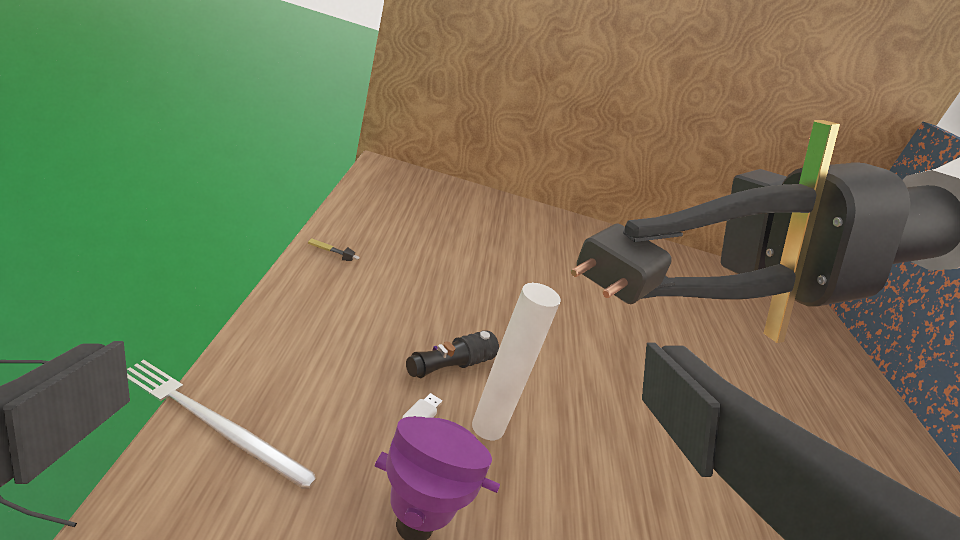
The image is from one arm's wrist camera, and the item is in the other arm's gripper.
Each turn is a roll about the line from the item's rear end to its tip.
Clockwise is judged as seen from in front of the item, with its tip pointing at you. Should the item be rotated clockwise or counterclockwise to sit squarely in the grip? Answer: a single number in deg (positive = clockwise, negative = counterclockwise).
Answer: -16
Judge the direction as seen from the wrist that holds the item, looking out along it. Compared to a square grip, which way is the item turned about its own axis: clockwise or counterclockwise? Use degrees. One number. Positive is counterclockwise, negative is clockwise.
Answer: +16
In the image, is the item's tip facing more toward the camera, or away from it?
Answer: Toward
